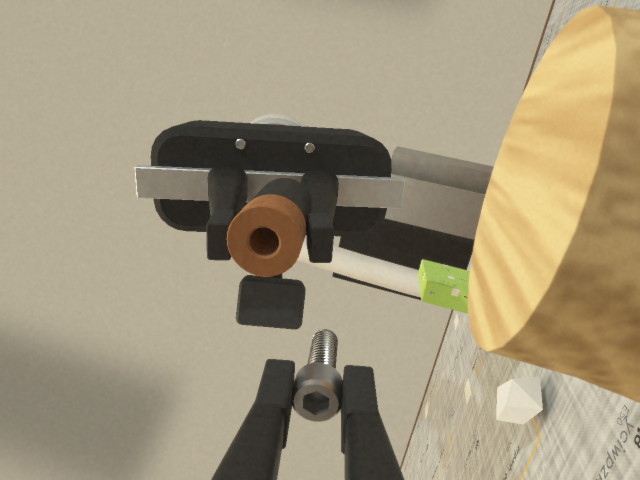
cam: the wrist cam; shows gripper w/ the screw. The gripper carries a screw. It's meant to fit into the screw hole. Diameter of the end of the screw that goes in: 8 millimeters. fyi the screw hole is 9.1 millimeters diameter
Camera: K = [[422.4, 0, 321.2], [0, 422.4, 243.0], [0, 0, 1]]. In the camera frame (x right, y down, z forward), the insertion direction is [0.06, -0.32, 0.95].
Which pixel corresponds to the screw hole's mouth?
[263, 242]
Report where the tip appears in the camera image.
[325, 339]
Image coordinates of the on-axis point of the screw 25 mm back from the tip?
[317, 393]
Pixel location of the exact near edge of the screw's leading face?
[328, 329]
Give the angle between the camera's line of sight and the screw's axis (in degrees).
32°
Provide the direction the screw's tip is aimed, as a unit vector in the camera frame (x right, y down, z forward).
[0.09, -0.32, 0.94]
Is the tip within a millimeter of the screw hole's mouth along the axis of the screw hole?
no
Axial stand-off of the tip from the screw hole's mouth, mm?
7.3 mm
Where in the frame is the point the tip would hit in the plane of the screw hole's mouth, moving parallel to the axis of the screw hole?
[326, 327]
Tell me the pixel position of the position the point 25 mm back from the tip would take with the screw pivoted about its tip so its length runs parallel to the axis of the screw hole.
[320, 394]
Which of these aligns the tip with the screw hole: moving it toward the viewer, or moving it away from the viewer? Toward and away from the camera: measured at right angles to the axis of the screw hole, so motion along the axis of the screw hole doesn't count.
toward
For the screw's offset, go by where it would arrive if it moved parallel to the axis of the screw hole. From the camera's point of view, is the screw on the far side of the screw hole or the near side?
The far side
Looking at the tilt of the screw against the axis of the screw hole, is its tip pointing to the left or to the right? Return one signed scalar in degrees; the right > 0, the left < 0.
2
